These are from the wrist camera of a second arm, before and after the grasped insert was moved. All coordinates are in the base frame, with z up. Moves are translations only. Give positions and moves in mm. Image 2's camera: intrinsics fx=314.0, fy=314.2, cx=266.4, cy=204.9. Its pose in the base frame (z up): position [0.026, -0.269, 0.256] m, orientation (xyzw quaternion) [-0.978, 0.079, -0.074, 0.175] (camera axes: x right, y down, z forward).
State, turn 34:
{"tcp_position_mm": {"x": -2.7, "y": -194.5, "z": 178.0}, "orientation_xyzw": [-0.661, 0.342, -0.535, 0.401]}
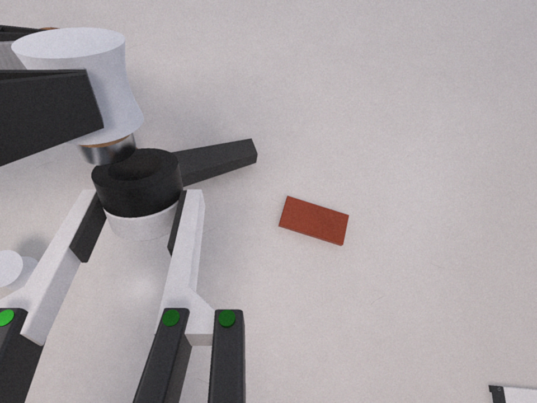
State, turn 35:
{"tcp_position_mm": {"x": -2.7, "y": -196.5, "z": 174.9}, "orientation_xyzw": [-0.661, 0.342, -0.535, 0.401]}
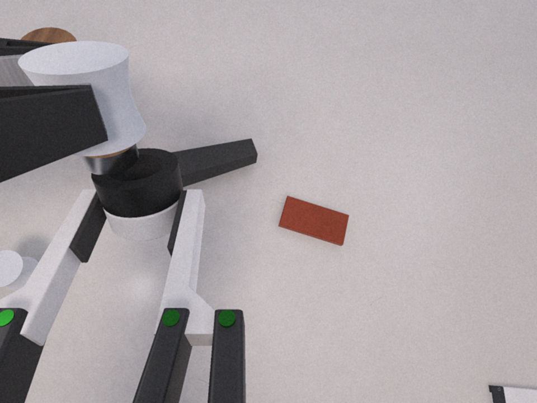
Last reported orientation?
[-0.661, 0.342, -0.535, 0.401]
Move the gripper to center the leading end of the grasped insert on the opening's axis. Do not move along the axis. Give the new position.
{"x": 4.2, "y": -195.5, "z": 174.3}
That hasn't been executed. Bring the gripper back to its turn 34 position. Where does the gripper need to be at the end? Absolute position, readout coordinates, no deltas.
{"x": -2.7, "y": -194.5, "z": 178.0}
